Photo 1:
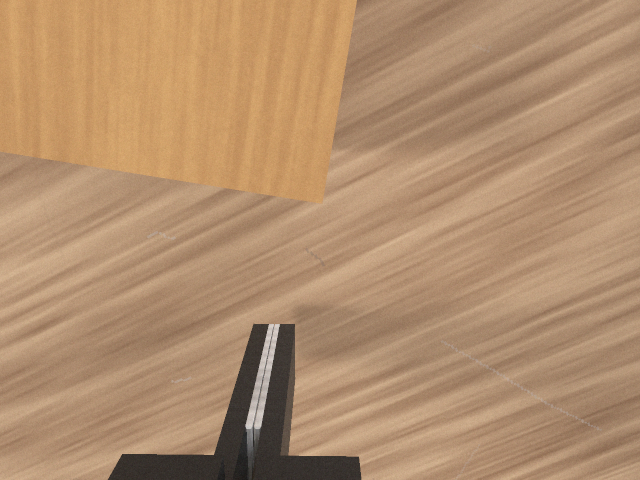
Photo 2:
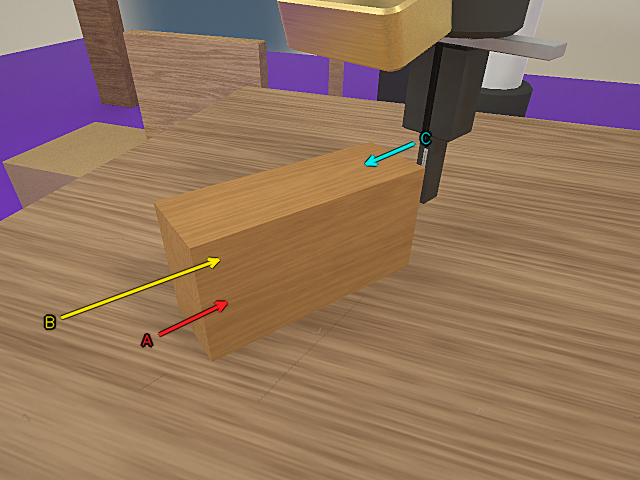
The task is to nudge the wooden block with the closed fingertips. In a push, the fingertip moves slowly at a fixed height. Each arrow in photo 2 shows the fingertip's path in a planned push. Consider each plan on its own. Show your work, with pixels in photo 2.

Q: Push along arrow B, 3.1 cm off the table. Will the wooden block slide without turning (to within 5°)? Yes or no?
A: Center of mass: (301, 238)
Path: (62, 317) to (217, 260)
Looking along the push, its line passes 0.4 cm left of the center of mass.
That leaves almost no lever to turn it.
Answer: Yes

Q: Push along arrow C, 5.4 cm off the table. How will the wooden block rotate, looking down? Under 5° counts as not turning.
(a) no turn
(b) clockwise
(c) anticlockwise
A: Center of mass: (301, 238)
Path: (413, 143) to (366, 163)
The line of the push goes through the center of mass.
That leaves almost no lever to turn it.
Answer: a
